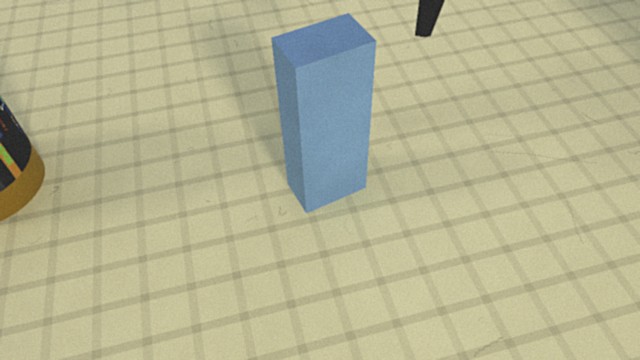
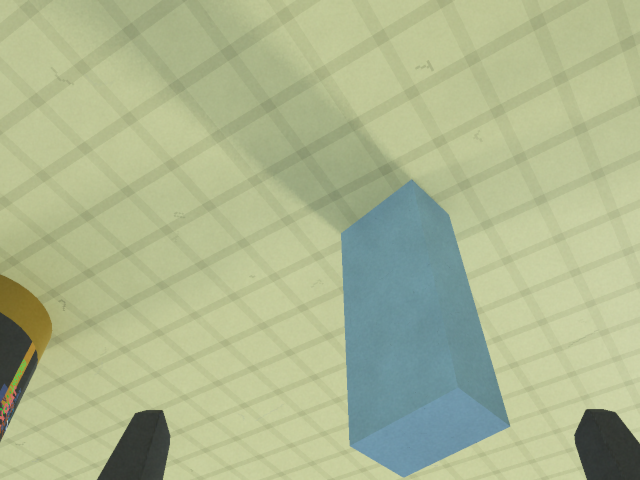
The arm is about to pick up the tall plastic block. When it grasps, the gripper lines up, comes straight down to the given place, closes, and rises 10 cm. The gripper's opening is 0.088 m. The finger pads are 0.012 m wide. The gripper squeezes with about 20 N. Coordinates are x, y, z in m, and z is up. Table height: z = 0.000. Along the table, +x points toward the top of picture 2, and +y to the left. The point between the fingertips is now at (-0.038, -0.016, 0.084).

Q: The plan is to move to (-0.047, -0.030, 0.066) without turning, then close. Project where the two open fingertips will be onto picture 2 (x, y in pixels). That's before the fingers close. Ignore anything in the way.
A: (243, 383) and (599, 382)

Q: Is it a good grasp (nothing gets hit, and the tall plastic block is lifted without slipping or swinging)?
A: Yes

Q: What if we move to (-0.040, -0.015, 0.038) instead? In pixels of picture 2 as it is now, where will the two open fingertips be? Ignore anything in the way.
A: (198, 283) and (515, 282)

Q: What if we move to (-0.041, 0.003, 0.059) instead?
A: (115, 343) and (465, 342)

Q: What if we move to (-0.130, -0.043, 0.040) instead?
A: (304, 465) and (541, 465)

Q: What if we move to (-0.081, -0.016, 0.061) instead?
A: (207, 442) and (510, 441)

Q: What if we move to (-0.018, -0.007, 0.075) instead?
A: (116, 329) and (547, 328)
